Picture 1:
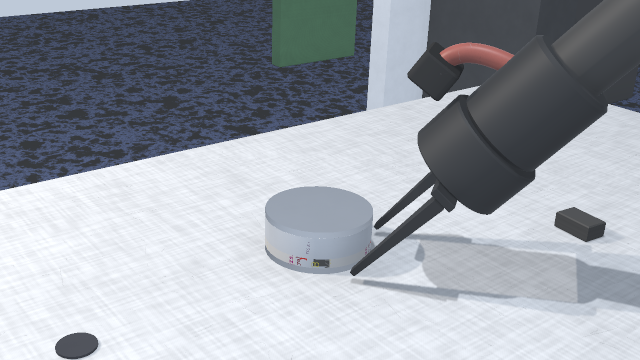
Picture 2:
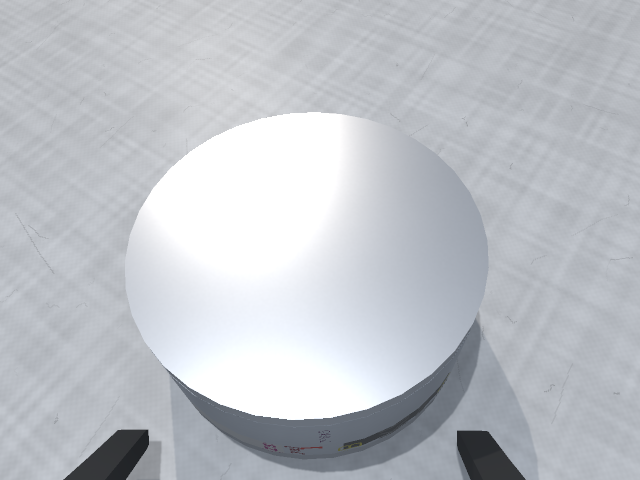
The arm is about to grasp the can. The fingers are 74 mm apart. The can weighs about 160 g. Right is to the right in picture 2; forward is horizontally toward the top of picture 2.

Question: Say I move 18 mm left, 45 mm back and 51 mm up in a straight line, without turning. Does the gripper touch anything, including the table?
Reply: No
